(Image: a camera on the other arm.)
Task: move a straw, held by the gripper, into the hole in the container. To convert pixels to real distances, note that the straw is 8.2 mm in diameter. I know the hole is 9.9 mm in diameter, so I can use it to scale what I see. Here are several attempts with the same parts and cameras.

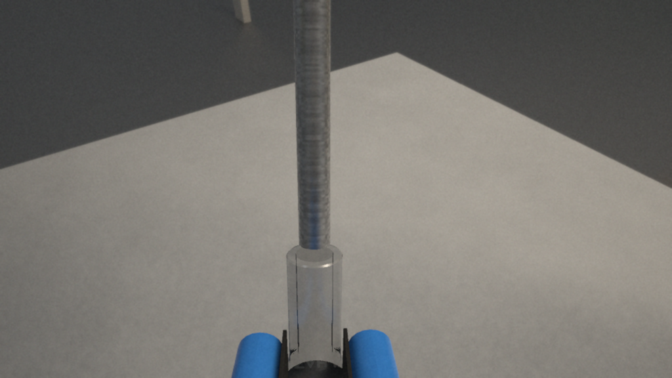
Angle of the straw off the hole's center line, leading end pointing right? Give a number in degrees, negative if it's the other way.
0
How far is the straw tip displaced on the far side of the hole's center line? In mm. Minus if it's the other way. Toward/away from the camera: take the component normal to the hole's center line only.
0.0
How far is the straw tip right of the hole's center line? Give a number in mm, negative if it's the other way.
0.1
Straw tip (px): [314, 242]
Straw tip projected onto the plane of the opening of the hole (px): [314, 253]
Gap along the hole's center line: 3.0 mm

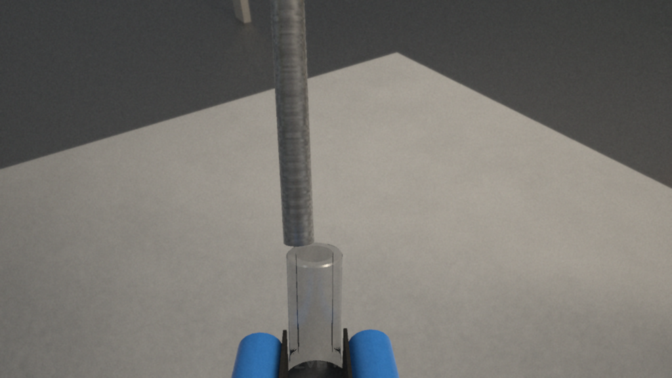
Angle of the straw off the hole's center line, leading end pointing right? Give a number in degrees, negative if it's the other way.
2
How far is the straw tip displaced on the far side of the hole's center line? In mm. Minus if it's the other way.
2.4
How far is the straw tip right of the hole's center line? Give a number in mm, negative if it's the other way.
-4.1
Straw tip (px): [298, 241]
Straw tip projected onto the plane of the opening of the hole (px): [299, 250]
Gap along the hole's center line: 2.4 mm

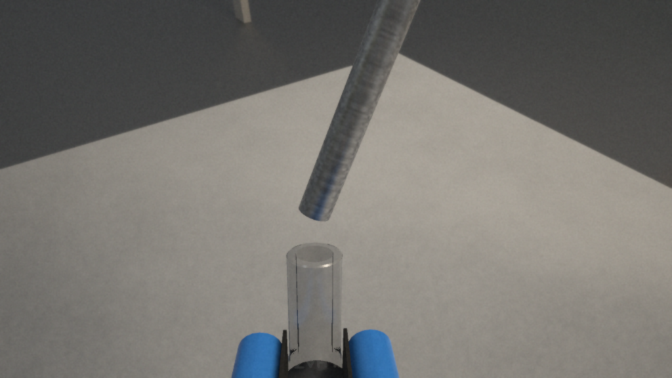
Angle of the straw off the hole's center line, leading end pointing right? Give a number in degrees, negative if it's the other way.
-20
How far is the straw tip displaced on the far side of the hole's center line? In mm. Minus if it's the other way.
-3.3
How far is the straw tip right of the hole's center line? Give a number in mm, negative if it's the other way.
0.0
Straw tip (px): [314, 212]
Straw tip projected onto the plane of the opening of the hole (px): [314, 259]
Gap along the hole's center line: 12.7 mm

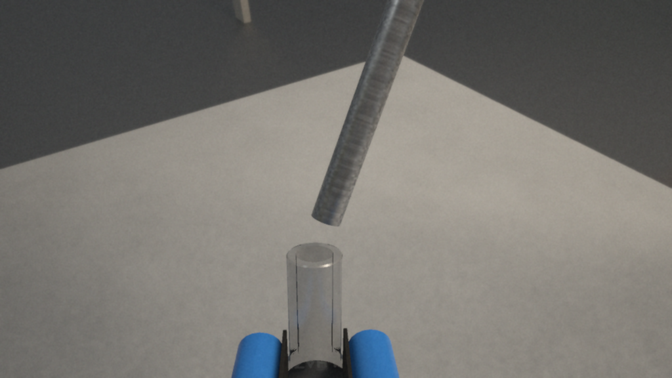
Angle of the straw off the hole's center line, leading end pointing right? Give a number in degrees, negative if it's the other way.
-19
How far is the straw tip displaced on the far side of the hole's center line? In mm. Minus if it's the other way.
3.1
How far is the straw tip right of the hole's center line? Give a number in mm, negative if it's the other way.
3.0
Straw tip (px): [325, 219]
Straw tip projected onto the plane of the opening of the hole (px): [325, 248]
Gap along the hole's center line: 8.3 mm

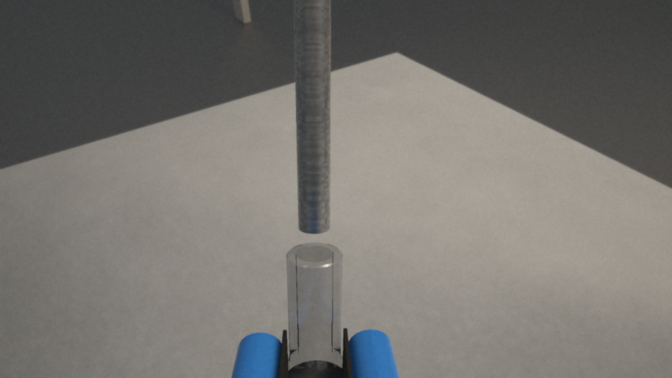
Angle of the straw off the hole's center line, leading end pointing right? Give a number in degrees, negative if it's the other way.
0
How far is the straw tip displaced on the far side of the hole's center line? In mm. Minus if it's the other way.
0.0
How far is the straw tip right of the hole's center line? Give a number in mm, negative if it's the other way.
0.0
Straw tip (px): [314, 227]
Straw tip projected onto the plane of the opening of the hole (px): [314, 253]
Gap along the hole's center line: 7.3 mm

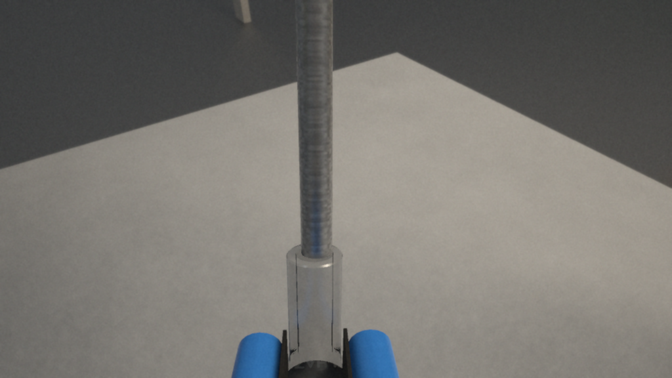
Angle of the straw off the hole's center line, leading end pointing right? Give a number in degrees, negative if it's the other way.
0
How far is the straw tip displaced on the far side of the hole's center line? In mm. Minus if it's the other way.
-0.4
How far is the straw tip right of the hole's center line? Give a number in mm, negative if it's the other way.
0.6
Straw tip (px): [316, 251]
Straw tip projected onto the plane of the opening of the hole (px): [316, 254]
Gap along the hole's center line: 0.7 mm

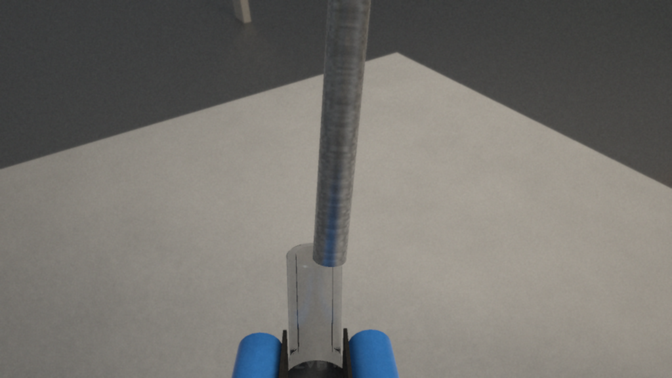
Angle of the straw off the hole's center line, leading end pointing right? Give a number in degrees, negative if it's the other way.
-4
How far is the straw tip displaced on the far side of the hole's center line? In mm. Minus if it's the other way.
-8.6
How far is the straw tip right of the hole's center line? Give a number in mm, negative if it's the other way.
3.8
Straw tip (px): [329, 257]
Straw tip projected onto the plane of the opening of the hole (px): [329, 268]
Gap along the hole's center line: 2.9 mm

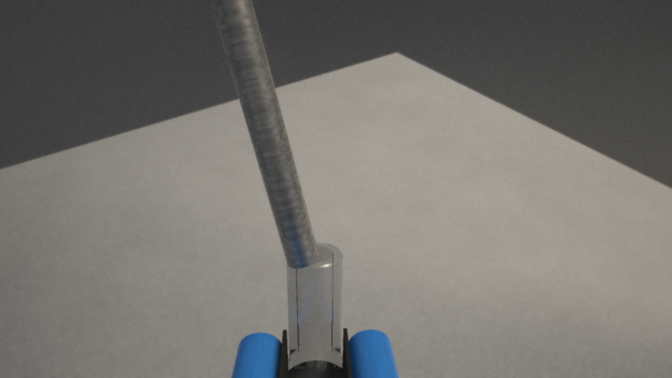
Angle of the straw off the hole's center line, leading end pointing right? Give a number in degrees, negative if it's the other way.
13
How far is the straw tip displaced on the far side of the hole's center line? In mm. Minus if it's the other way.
-5.9
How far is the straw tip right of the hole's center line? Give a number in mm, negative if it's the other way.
-2.8
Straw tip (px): [303, 260]
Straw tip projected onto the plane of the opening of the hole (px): [303, 264]
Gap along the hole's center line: 1.1 mm
